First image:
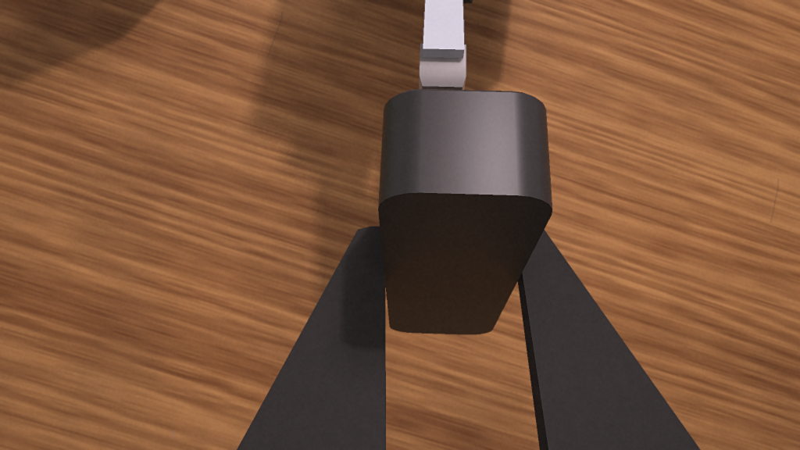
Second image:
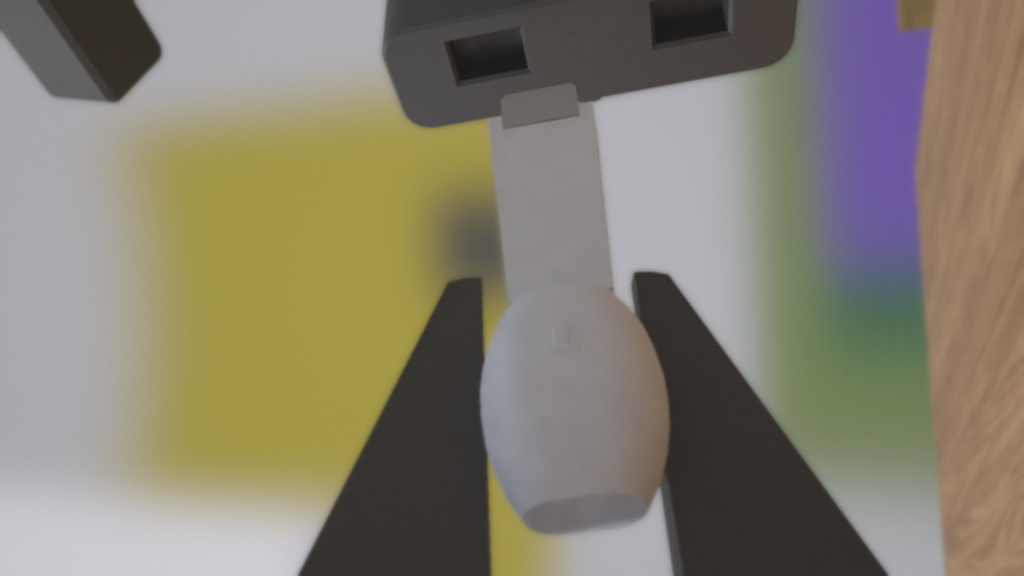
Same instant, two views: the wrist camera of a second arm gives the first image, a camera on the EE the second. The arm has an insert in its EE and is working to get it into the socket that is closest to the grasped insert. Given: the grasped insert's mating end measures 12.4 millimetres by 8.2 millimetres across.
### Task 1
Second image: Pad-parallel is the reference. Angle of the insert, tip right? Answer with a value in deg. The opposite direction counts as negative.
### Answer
0

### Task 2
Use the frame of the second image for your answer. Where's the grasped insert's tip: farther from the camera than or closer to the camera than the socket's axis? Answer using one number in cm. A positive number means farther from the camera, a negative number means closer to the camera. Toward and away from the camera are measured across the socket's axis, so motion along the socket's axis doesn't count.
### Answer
-0.07

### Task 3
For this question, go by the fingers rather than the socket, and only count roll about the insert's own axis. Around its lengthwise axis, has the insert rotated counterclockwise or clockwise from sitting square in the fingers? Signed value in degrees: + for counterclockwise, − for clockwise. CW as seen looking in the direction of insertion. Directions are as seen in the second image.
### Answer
11
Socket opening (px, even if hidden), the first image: (440, 155)
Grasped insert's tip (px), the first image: (440, 103)
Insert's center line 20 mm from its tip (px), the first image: (442, 17)
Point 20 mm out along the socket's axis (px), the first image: (441, 54)
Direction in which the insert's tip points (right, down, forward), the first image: [-0.04, 0.92, -0.39]
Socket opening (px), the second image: (489, 57)
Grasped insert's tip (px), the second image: (541, 105)
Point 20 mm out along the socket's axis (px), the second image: (492, 130)
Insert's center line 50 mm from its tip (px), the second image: (567, 351)
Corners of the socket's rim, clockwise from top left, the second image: (448, 44), (519, 30), (528, 70), (459, 83)
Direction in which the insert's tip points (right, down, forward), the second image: [-0.05, -0.78, 0.63]
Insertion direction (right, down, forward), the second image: [-0.05, -0.78, 0.63]
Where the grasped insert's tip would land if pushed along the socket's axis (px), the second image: (535, 50)
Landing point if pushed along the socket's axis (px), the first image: (439, 179)
